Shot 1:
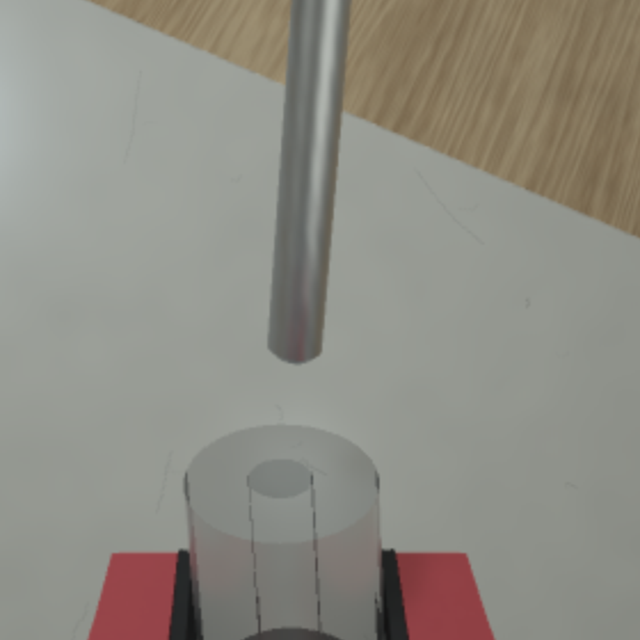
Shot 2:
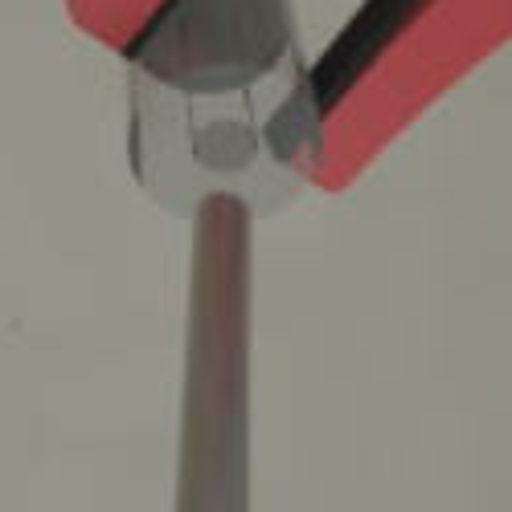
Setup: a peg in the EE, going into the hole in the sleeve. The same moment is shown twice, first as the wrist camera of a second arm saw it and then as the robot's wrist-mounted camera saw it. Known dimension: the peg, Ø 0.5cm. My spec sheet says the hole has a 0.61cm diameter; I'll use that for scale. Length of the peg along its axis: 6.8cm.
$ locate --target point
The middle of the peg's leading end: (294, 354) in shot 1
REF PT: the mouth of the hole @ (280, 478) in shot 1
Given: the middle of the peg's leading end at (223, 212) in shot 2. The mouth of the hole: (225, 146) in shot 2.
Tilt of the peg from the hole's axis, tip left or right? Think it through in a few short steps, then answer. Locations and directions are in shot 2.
Tip at (223, 212)
30 mm back along its center line: (215, 427)
If it were straight, that would be at (252, 455)
The difference has a component of 33.3 px left
At about 14.05 px/mm, that's 33.3 / 14.05 = 2.4 mm
Its back end leans asin(2.4 / 30) = 5° that way, so its tip points right
Answer: right
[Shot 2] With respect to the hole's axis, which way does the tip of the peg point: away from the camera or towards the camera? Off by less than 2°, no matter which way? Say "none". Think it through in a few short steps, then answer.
If it were straight, the peg would be seen about 36° from end-on
It's seen about 31° from end-on
Its back end leans 36 - 31 = 5° towards the camera, so its tip points away from the camera
Answer: away
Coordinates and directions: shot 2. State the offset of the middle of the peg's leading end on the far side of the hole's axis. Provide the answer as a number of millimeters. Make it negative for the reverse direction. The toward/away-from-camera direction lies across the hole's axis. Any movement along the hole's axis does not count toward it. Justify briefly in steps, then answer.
Shot 2: tip at (223, 212), hole at (225, 146)
Shot 1: tip at (294, 354), hole at (280, 478)
Let g be the gap along the axis, d the offset away from shot 2's camera, and s the offset to the right in shot 2
s ≈ -0.9 mm
In shot 2 it looks 5.7 mm out along the axis: 0.55 g + 0.83 d = 5.7
In shot 1 it looks 10.4 mm out along the axis: 0.83 g + 0.41 d - 0.39 s = 10.4
Solving: g = 13.0 mm, d = -1.7 mm
Answer: -1.7
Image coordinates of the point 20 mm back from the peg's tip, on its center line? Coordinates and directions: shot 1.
(310, 143)
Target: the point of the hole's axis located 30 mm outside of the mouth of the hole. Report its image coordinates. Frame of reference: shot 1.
(261, 175)
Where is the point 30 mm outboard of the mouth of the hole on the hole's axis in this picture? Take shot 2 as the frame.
(251, 354)
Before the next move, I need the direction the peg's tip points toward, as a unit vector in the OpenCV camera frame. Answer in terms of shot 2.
[0.12, -0.36, 0.92]
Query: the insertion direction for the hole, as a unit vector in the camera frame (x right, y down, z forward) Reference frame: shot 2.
[0.03, -0.44, 0.90]
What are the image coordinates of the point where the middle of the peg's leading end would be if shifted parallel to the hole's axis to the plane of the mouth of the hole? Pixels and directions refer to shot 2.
(213, 131)
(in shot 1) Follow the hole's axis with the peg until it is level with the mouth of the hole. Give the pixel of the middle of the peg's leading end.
(301, 481)
